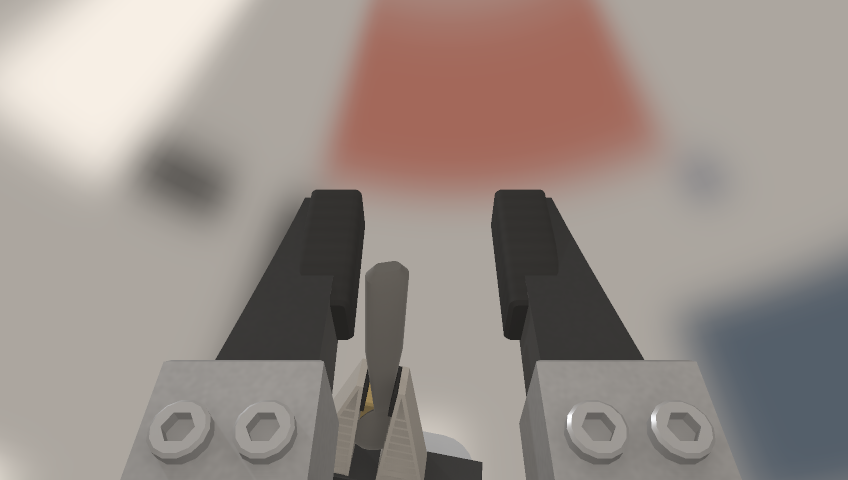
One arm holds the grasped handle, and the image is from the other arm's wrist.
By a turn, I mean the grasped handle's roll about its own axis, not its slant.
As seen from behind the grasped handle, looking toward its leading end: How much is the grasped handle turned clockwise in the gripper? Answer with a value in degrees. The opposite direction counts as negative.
22
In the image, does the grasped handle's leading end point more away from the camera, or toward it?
toward
